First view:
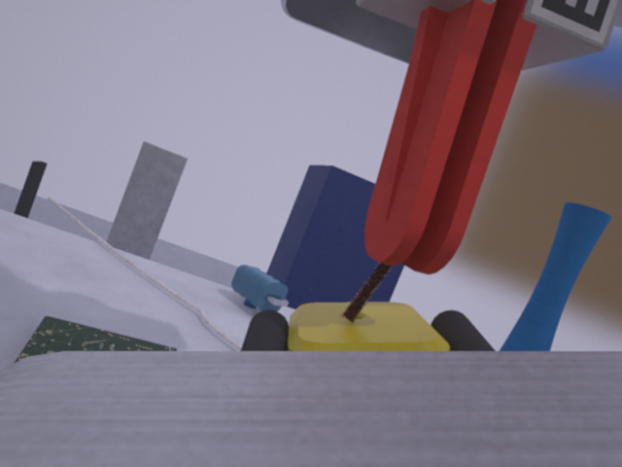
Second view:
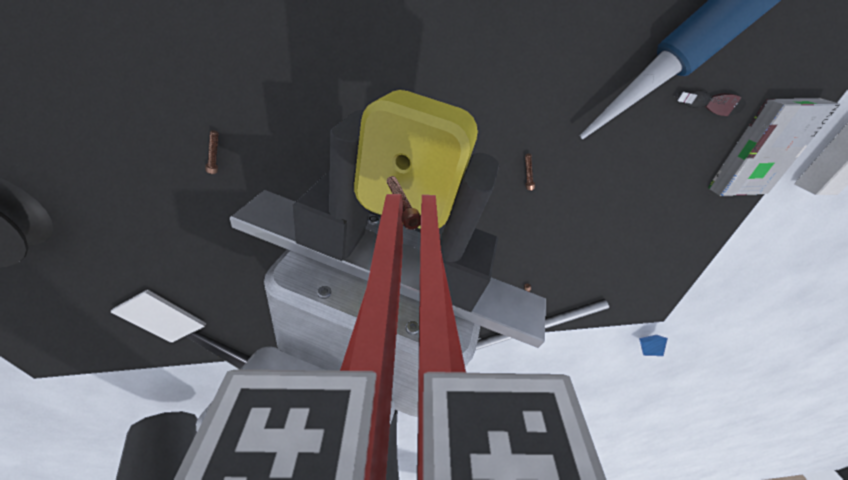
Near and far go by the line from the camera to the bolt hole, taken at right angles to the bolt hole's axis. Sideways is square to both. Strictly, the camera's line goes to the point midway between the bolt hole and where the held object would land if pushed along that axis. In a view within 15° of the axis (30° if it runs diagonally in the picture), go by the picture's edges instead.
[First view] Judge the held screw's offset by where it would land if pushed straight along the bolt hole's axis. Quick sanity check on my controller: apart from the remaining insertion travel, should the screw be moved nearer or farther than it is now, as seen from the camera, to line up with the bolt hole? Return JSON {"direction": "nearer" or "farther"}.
{"direction": "farther"}
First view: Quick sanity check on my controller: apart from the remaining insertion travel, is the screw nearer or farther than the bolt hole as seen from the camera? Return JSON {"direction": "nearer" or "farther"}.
{"direction": "nearer"}
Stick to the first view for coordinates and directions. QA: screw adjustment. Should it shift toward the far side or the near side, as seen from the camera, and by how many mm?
Far side, 5.6 mm
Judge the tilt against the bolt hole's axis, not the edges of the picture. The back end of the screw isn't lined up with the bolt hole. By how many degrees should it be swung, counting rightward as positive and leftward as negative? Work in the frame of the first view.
-34.9°
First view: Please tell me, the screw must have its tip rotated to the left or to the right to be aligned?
To the right.
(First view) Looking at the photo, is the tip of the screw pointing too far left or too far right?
It's pointing too far left.
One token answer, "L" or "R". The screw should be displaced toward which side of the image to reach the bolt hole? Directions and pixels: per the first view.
R
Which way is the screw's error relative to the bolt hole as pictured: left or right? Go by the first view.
Left
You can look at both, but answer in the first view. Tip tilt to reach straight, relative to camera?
6.1° away from the camera.
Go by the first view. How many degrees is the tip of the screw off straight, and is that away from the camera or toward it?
6.1°, toward the camera
